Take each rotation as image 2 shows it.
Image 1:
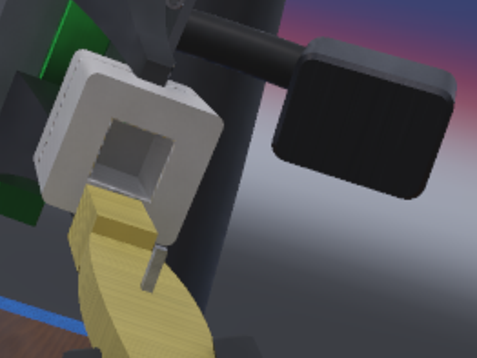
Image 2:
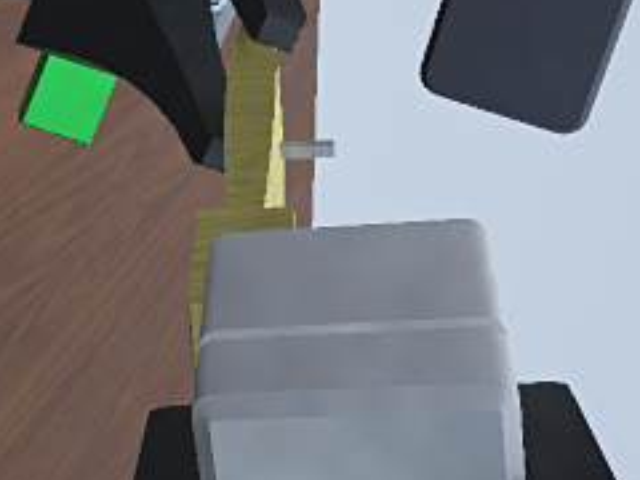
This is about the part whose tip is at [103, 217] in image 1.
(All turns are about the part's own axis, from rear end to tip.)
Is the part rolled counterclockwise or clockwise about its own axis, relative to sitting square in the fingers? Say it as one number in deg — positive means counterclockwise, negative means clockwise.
26
